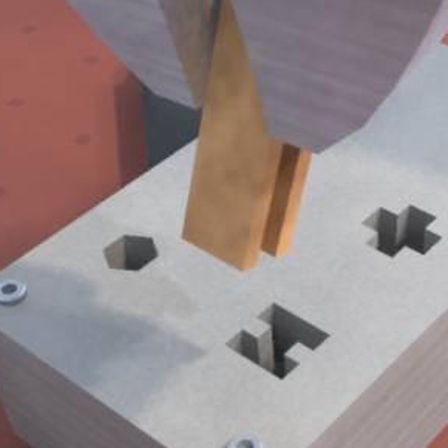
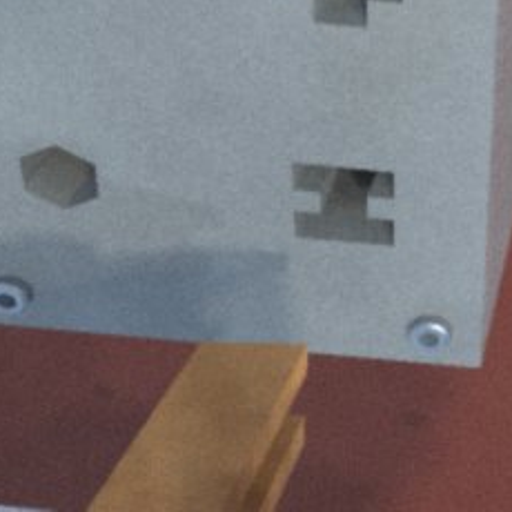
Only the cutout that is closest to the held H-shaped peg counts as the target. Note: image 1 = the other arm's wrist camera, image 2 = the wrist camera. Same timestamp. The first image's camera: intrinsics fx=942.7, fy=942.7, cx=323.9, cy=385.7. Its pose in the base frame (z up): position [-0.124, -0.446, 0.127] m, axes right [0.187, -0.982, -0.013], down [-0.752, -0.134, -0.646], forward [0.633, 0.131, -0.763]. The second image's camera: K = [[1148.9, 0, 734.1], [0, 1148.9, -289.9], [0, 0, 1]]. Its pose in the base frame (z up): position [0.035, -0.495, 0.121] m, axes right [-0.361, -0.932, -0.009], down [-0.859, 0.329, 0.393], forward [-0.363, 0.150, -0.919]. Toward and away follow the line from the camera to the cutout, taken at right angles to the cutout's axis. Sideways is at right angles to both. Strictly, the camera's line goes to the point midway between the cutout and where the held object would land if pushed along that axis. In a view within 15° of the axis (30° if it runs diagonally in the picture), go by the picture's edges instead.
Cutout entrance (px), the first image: [277, 339]
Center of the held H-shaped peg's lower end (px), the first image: [235, 245]
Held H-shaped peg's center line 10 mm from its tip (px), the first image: [251, 169]
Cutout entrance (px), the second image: [343, 205]
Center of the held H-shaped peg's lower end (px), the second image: [252, 393]
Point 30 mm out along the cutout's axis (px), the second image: [223, 499]
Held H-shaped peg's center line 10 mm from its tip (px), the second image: [209, 470]
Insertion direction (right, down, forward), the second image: [0.01, -0.39, 0.92]
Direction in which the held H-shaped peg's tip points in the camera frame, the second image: [-0.06, -0.04, 1.00]
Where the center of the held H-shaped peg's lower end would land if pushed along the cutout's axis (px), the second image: [321, 229]
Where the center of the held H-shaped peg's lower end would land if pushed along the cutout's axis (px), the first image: [247, 347]
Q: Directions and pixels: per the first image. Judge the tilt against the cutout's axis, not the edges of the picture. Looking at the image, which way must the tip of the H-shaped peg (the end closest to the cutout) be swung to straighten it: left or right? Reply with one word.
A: right
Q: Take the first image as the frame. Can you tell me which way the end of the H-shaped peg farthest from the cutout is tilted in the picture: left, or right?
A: Right
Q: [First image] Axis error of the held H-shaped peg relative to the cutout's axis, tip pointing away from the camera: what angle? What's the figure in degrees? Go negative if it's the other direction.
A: -14.1
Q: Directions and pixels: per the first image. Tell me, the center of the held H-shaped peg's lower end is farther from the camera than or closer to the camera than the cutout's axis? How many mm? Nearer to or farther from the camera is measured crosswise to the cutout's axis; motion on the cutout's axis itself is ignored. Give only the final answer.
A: 1 mm closer
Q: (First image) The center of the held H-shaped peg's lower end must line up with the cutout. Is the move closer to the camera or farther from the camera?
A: Farther
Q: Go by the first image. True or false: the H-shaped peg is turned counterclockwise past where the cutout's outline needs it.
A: True
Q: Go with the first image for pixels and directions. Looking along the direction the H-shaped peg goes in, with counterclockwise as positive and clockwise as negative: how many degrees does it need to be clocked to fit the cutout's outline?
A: -3.1°
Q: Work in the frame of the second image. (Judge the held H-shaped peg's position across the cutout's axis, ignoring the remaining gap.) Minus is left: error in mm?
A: -1 mm
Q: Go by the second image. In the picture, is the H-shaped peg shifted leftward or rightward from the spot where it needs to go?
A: It's shifted leftward.
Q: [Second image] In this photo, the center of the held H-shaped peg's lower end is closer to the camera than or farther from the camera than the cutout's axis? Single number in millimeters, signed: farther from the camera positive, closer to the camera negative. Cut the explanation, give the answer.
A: +4
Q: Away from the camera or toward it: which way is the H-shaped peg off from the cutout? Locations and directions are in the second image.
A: away
